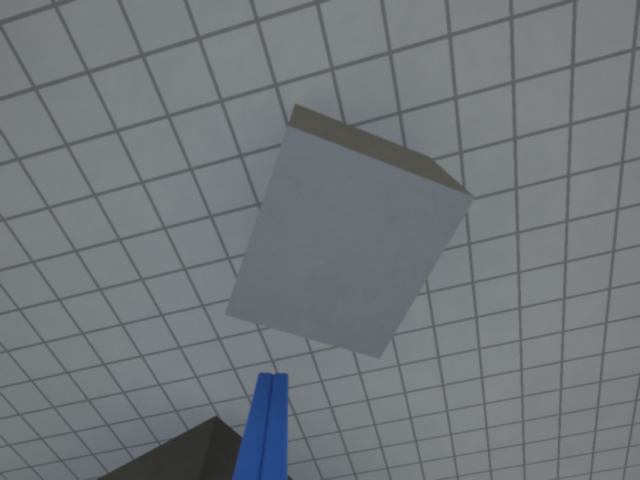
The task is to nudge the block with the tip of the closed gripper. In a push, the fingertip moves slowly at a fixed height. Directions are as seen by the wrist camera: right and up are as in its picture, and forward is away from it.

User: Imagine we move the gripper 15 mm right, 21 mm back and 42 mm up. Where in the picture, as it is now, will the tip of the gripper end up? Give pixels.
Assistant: [315, 269]

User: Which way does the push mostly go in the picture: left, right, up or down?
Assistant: up

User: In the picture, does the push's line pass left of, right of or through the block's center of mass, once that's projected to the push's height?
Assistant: Through it

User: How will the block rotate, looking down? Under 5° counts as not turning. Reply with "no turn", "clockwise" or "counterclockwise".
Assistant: no turn
